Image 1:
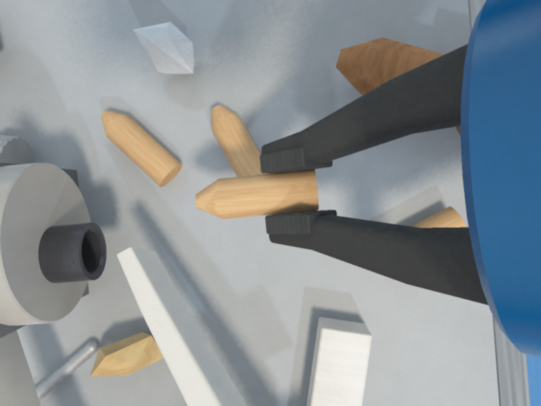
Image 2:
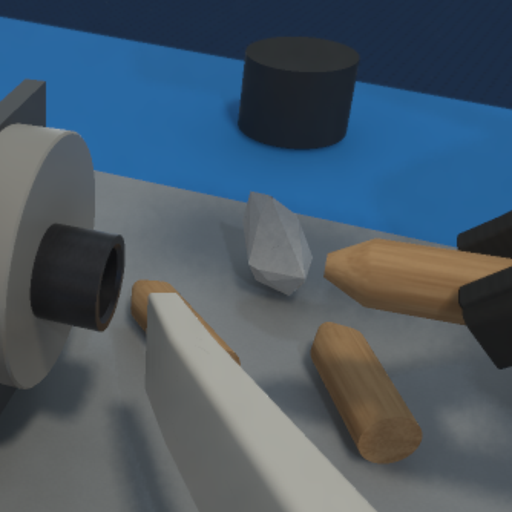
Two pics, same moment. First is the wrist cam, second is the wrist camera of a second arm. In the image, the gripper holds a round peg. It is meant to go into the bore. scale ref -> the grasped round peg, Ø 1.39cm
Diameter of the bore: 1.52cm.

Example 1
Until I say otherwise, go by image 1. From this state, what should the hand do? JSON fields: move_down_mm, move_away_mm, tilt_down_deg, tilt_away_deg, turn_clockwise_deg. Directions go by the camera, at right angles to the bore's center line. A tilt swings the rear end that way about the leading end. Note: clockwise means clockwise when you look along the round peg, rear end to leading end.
{"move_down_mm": 14.4, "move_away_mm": 5.5, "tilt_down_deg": 0, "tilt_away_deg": 0, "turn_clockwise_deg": 0}
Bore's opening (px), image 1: [93, 251]
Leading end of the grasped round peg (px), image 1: [196, 201]
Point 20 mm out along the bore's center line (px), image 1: [147, 246]
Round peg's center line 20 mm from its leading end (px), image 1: [254, 195]
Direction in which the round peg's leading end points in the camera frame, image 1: [-0.99, 0.10, 0.06]
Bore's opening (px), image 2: [111, 283]
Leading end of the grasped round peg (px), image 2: [325, 265]
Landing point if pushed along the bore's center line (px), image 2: [131, 230]
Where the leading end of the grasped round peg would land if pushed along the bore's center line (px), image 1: [83, 211]
